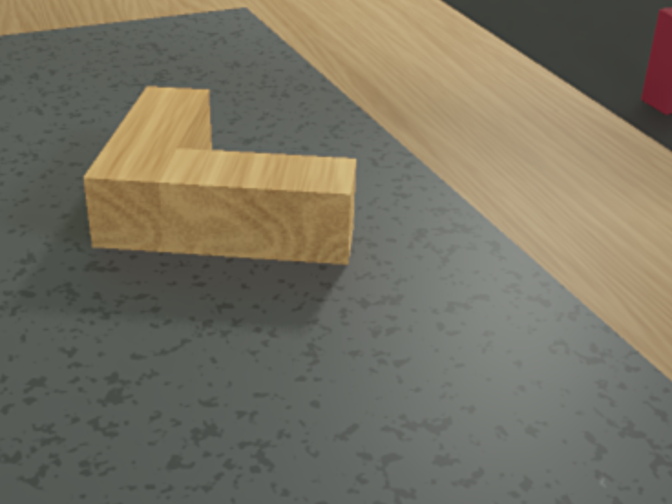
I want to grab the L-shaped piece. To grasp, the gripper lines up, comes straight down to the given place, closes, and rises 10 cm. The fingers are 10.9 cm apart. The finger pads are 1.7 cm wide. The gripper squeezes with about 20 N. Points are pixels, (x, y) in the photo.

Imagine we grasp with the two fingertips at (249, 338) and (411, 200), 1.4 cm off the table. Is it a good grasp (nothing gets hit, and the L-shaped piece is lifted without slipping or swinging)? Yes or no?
No
